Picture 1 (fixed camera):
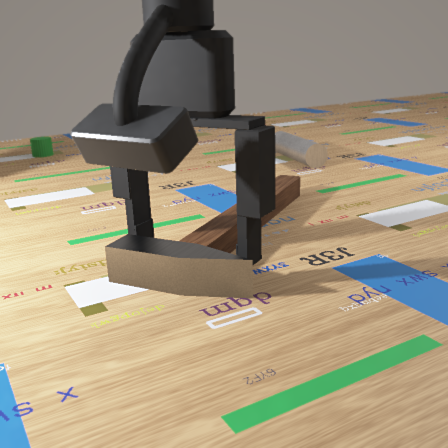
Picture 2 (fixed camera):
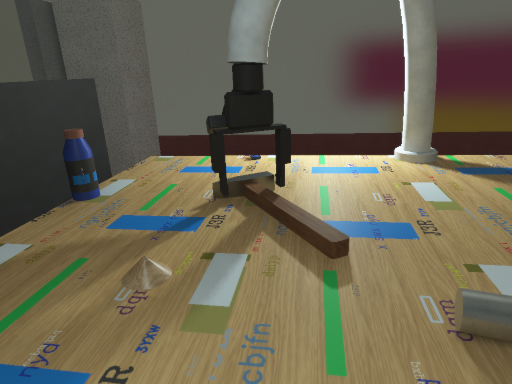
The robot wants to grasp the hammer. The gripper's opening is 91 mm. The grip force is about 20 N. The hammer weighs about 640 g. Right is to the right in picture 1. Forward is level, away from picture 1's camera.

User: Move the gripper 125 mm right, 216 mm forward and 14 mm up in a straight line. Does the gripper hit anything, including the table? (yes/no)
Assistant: no
